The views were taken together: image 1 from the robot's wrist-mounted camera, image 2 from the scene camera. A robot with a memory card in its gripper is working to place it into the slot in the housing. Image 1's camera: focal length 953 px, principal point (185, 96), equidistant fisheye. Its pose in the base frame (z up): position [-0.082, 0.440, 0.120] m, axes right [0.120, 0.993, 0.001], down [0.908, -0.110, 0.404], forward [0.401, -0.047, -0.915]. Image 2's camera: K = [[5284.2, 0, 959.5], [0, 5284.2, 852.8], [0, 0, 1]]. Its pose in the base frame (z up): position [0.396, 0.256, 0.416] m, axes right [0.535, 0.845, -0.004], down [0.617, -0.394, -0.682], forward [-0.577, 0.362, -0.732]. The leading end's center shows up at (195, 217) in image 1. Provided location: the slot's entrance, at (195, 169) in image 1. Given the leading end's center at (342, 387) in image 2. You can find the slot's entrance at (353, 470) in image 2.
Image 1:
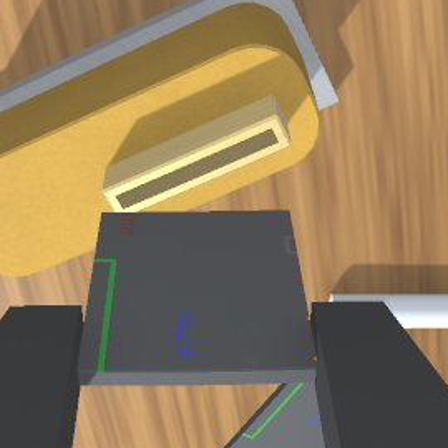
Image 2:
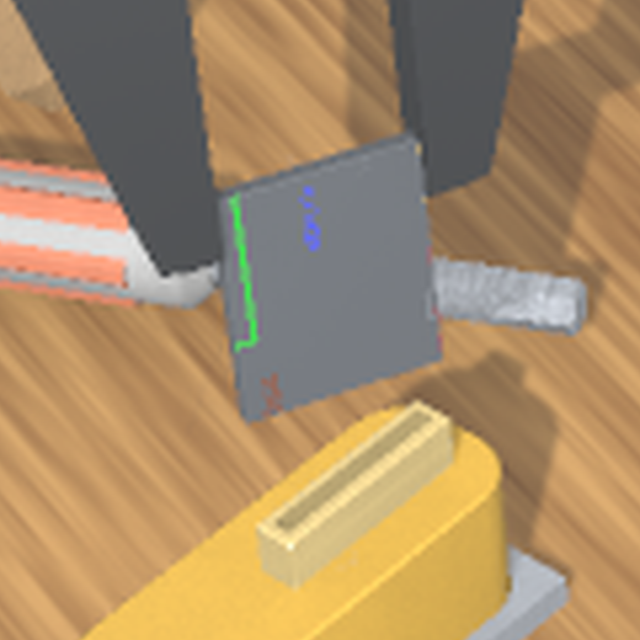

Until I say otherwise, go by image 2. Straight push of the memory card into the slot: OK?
Not yet. Twist the memory card 25° anticlockwise, as seen from its rear end. Then push it straight in.
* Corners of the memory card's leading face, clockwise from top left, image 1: (101, 211), (289, 208), (288, 223), (102, 225)
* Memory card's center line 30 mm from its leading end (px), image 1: (197, 366)
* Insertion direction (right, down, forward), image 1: [0.00, -0.40, 0.91]
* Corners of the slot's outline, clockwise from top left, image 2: (272, 523), (417, 409), (433, 418), (288, 532)
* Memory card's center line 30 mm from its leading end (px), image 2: (315, 180)
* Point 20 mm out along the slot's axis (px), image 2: (338, 339)
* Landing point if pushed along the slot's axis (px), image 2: (352, 471)
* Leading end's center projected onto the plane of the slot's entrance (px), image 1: (194, 170)
